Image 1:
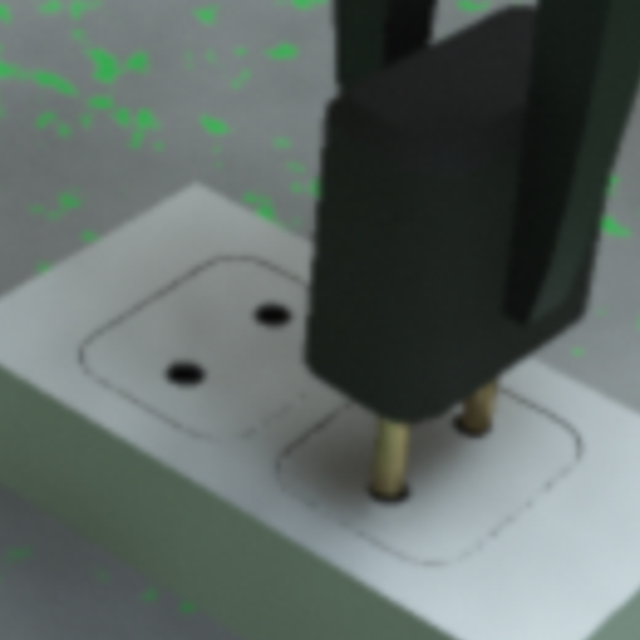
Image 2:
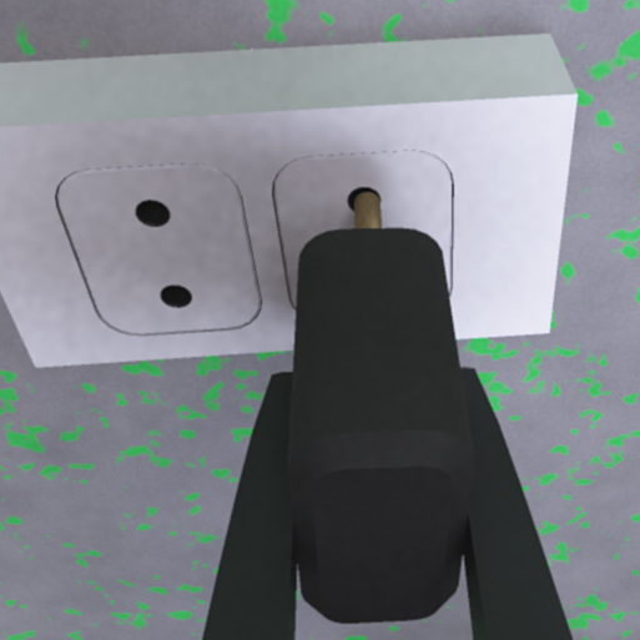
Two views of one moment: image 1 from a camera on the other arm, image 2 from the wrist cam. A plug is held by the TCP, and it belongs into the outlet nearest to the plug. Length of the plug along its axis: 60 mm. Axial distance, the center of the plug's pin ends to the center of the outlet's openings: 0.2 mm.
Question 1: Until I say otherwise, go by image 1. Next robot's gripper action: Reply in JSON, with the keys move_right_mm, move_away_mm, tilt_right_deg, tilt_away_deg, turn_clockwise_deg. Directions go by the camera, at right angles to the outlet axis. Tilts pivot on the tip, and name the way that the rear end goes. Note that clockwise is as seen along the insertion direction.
{"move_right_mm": -0.1, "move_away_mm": -0.1, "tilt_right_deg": 0, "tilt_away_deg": 0, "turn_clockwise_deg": -3}
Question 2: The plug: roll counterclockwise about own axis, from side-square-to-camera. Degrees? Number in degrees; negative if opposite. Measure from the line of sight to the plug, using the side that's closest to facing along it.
-35
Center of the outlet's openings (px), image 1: (431, 456)
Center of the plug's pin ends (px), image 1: (431, 455)
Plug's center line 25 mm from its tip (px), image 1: (451, 306)
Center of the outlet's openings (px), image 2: (367, 244)
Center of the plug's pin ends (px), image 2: (367, 244)
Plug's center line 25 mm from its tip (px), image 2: (372, 346)
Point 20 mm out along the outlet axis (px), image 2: (371, 322)
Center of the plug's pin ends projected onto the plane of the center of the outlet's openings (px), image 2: (367, 243)
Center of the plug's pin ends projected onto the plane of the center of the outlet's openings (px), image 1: (431, 456)
